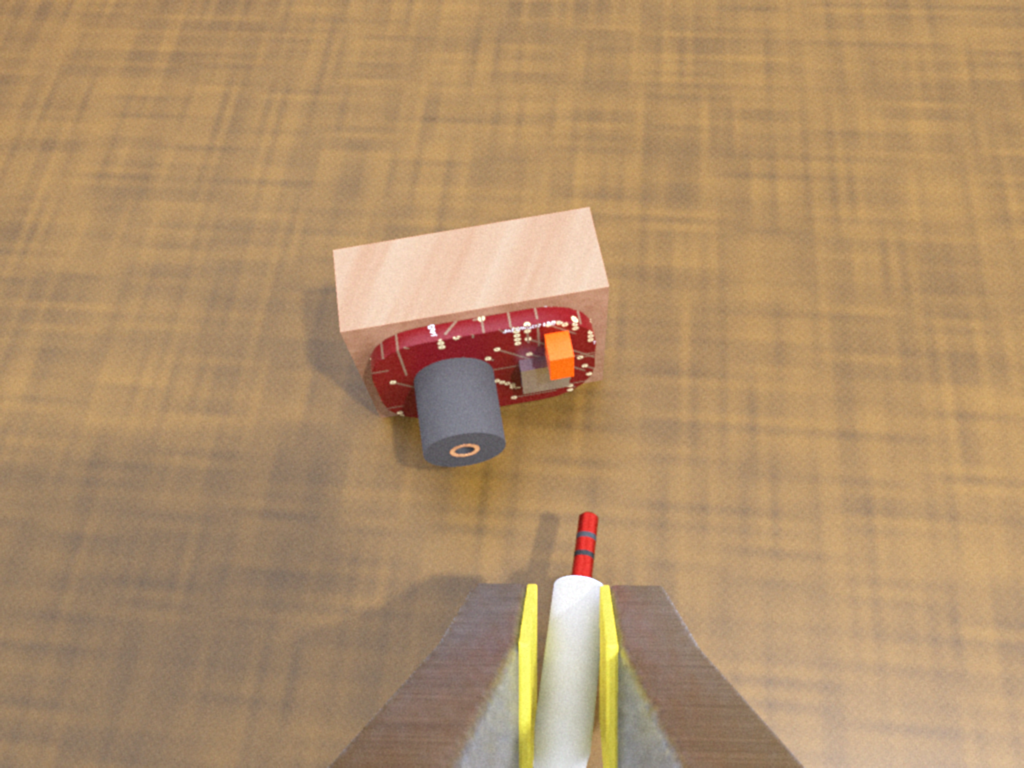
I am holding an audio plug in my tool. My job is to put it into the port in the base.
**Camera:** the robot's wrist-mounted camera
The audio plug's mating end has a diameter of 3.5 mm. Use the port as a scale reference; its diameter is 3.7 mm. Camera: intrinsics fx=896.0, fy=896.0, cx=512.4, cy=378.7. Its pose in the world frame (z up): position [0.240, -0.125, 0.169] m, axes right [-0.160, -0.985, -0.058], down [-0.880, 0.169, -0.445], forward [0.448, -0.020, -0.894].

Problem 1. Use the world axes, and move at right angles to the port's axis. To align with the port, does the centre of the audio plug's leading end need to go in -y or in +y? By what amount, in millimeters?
+y, 19.7 mm

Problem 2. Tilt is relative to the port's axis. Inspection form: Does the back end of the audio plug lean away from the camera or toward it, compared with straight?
The back end leans 13° toward the camera.

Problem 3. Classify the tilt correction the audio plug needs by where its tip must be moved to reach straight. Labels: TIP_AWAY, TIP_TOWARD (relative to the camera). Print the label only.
TIP_TOWARD

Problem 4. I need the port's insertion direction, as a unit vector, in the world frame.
[1.00, 0.00, 0.00]

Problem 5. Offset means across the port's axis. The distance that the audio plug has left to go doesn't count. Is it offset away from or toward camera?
Away

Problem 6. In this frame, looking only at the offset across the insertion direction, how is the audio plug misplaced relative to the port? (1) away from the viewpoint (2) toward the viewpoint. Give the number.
1

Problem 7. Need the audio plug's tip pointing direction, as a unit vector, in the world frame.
[0.93, -0.30, -0.22]

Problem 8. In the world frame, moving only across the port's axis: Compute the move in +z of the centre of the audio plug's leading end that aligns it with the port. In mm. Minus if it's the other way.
1.4

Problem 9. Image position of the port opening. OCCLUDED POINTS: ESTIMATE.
[464, 450]

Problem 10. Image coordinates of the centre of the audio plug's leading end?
[588, 515]

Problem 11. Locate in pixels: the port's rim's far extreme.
[466, 454]

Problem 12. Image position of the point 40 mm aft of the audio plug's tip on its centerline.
[560, 750]

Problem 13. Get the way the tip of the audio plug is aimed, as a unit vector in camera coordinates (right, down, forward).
[0.16, -0.77, 0.62]

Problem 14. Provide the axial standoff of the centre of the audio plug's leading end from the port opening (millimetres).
15.5 mm

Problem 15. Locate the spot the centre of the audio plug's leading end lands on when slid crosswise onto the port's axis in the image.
[476, 532]

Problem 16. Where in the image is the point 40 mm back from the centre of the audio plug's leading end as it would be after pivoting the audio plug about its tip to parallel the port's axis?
[640, 760]

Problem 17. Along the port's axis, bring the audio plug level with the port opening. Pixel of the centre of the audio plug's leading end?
[572, 434]

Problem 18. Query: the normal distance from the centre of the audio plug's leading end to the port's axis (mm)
19.8 mm
